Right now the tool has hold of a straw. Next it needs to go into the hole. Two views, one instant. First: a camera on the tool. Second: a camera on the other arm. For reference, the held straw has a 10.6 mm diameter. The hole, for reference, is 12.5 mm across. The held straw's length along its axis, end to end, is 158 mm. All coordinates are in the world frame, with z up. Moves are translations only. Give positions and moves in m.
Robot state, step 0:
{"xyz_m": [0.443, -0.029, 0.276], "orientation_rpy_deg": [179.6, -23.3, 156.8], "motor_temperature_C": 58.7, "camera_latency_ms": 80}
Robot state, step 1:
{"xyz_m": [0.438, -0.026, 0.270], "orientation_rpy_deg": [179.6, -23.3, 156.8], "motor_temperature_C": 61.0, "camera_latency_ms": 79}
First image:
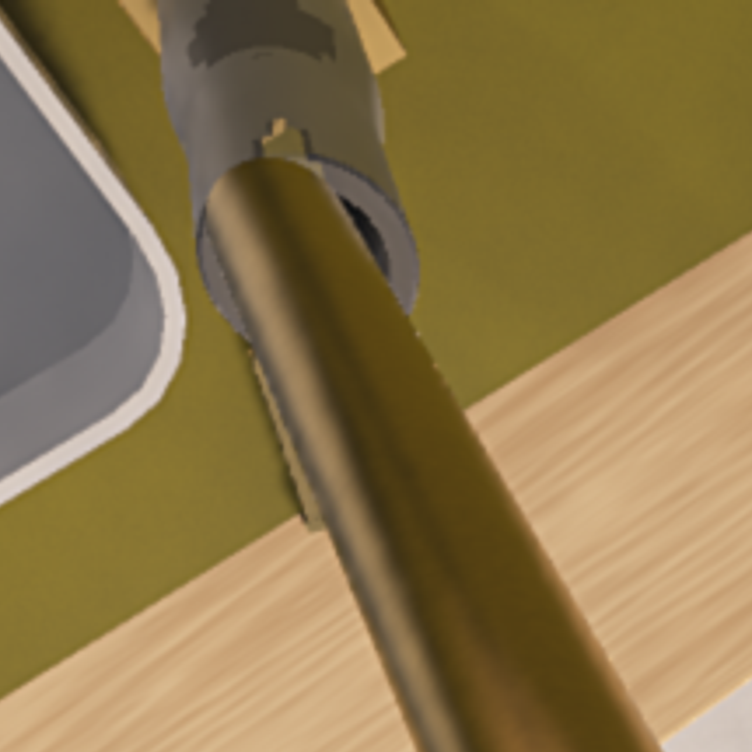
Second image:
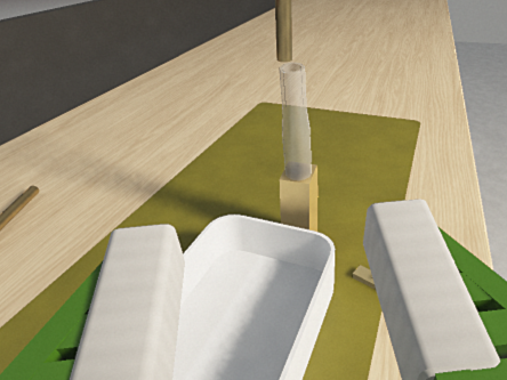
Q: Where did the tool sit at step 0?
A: [0.443, -0.029, 0.276]
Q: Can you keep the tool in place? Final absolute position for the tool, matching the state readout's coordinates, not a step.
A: [0.438, -0.026, 0.270]
